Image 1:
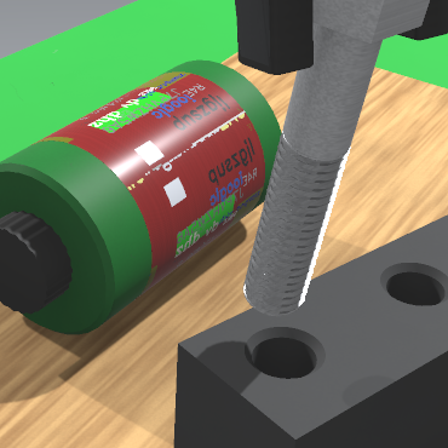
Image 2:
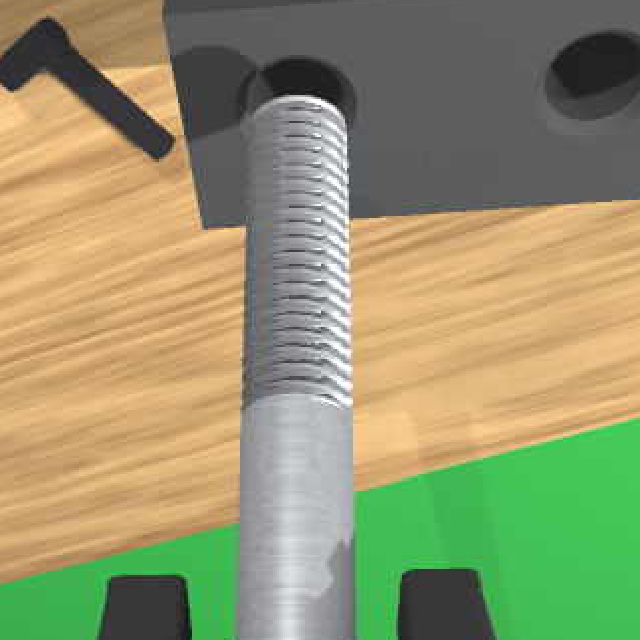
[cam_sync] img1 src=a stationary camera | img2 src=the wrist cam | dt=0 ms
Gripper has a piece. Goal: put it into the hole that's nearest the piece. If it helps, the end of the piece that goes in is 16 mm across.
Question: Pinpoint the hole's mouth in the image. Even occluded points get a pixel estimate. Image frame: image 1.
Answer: (285, 351)
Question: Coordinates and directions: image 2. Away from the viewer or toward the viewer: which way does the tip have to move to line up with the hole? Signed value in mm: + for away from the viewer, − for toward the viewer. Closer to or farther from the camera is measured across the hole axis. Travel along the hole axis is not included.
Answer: +6.8
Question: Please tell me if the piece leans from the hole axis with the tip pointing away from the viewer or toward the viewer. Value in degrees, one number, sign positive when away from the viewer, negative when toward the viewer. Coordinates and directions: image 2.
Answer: -12
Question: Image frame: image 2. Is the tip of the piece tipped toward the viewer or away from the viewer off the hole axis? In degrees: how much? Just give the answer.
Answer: toward, 12°
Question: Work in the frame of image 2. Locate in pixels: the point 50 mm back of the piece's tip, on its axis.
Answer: (296, 410)
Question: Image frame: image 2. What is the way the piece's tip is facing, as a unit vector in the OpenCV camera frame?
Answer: [0.00, -0.92, 0.40]
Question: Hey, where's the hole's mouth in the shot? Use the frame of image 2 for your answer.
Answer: (296, 109)
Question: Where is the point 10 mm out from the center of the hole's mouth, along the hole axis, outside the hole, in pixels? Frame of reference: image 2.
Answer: (296, 147)
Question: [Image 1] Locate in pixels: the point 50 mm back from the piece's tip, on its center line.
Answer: (315, 142)
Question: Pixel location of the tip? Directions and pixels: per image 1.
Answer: (273, 294)
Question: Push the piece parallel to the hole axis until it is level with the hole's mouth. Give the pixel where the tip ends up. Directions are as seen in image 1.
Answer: (269, 337)
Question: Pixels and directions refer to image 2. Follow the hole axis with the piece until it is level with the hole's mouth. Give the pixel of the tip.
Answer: (296, 73)
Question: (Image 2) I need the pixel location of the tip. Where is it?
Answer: (297, 127)
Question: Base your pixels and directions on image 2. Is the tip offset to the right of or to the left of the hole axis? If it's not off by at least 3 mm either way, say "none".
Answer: none
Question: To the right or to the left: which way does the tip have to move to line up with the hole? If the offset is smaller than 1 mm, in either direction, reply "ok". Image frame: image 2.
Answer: ok
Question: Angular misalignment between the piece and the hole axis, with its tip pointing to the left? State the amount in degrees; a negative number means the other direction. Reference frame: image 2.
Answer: -1
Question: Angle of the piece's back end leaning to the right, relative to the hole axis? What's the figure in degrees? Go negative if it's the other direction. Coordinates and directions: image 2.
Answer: -1
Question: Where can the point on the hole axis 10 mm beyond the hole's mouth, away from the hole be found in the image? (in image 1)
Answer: (288, 321)
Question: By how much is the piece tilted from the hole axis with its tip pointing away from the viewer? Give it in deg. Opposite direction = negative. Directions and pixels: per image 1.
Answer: +9
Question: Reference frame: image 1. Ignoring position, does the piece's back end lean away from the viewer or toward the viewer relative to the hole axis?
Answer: toward
